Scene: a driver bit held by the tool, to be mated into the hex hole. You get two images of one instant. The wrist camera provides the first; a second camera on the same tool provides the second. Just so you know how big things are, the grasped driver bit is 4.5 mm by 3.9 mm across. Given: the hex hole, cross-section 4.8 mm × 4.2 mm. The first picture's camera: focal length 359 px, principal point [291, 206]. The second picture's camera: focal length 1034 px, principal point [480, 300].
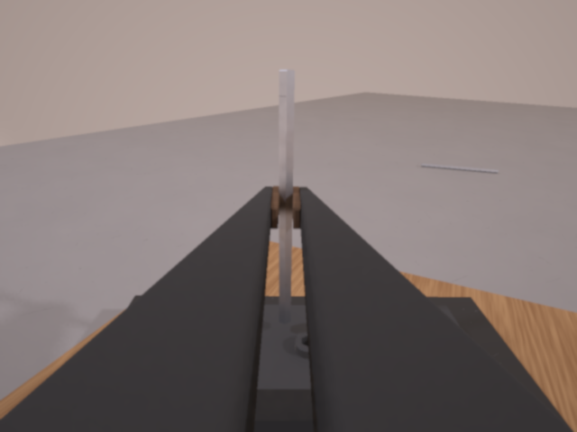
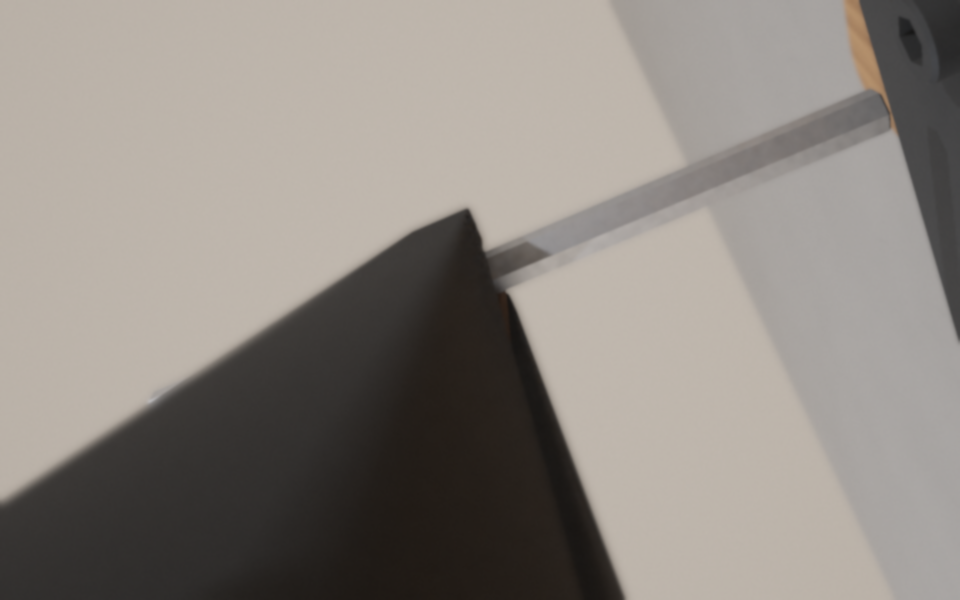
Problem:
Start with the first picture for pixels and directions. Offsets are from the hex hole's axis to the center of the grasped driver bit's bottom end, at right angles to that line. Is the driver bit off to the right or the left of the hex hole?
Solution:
It's off to the left.
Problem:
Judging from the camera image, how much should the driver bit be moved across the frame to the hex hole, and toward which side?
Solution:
8 mm toward the right
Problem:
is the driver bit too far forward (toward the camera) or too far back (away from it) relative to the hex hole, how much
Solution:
too far back, 8 mm
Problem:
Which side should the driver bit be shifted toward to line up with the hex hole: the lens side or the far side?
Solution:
the lens side
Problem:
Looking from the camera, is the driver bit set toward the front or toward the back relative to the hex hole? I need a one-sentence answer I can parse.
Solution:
It is set toward the back.
